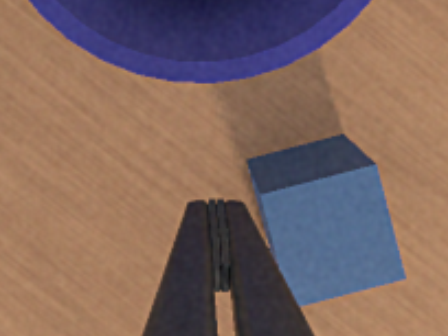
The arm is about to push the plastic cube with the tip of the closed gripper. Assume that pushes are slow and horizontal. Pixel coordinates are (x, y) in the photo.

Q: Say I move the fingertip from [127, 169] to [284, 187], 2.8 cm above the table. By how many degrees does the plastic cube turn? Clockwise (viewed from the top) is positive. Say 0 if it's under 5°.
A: 20
